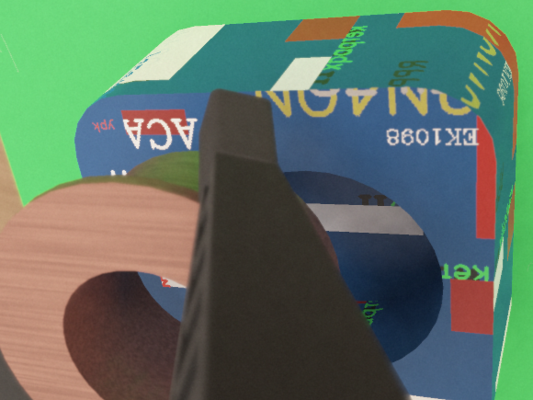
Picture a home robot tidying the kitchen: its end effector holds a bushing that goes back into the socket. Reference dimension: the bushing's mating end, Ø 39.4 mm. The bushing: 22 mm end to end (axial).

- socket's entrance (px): (318, 278)
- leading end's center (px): (214, 267)
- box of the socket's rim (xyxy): [206, 171, 442, 372]
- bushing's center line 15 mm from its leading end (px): (176, 325)
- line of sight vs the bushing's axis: 41°
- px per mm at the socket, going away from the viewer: 4.7
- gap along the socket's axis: 15 mm
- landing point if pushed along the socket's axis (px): (246, 218)
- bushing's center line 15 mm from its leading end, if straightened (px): (176, 325)
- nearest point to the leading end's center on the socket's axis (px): (293, 331)

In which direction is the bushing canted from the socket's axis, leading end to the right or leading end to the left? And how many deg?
0°

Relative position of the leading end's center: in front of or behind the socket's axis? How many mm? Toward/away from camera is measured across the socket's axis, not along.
4 mm in front

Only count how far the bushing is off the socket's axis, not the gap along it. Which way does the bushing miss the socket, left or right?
left

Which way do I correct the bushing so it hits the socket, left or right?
right
